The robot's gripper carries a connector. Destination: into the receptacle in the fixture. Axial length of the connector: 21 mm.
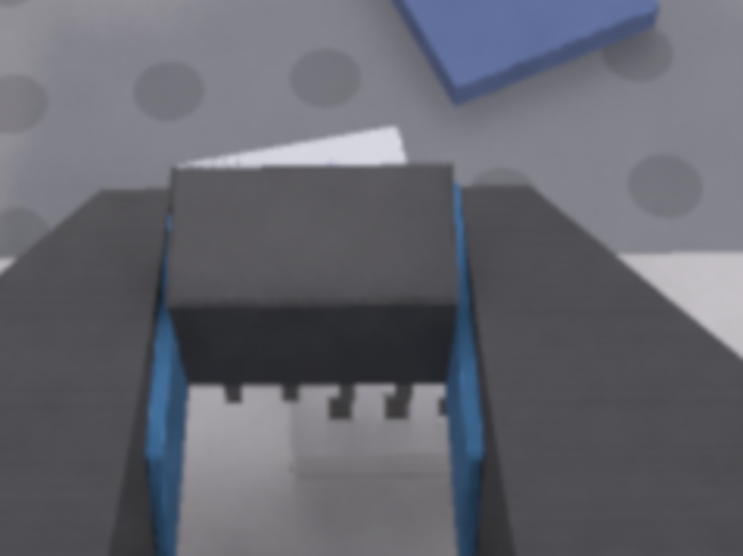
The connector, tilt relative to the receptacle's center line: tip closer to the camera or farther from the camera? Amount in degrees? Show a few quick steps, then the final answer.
If it were straight, the connector would be seen about 25° from end-on
It's seen about 19° from end-on
Its tail end leans 25 - 19 = 6° closer to the camera, so its tip points farther from the camera
=> farther, 6°

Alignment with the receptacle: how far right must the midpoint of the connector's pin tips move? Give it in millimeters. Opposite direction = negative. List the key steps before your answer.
Tip at (318, 368), receptacle at (422, 381)
Gap along the axis ≈ 4.4 mm
Pushed straight in, it lands at (319, 397)
Its miss has a component of 102.1 px left
Scale that way ≈ 15.47 px/mm
Offset = 102.1 / 15.47 = 6.6 mm
=> 6.6

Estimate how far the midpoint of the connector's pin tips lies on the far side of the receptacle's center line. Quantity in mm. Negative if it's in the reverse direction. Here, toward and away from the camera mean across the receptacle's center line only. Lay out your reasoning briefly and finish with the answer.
Tip at (318, 368), receptacle at (422, 381)
Gap along the axis ≈ 4.4 mm
Pushed straight in, it lands at (319, 397)
Its miss has a component of 18.8 px closer to the camera
Scale that way ≈ 14.06 px/mm
Offset = 18.8 / 14.06 = 1.3 mm
=> -1.3
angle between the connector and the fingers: 63°
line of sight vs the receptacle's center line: 25°
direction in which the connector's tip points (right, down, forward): [0.03, 0.38, 0.92]
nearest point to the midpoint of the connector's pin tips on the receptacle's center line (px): (424, 352)
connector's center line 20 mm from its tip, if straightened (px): (314, 207)
